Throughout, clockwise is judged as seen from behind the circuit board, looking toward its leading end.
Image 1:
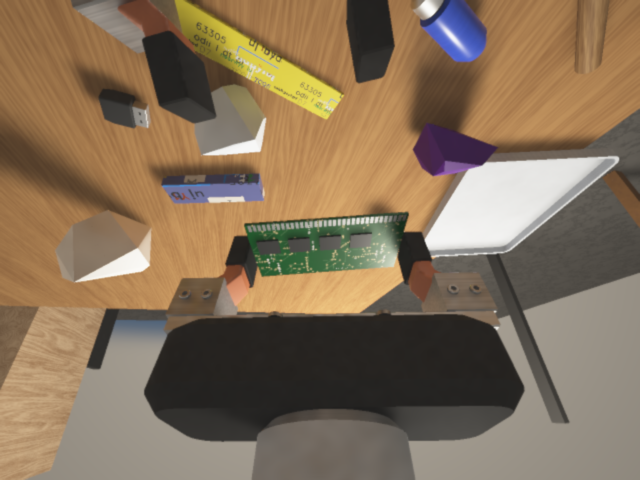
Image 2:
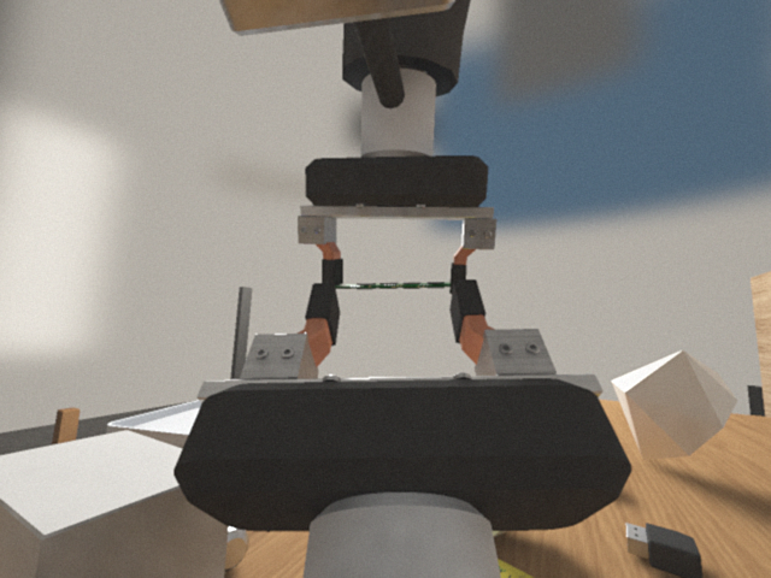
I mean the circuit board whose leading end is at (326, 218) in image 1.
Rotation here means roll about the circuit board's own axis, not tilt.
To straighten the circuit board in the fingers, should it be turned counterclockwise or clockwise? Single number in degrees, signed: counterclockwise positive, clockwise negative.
4
